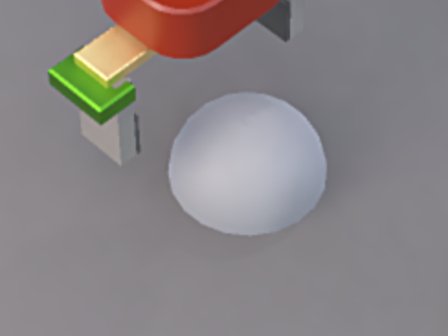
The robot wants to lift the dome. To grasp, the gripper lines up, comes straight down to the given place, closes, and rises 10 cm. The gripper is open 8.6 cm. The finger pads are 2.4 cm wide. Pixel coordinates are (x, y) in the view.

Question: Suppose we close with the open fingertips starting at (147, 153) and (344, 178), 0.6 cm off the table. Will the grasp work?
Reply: Yes.
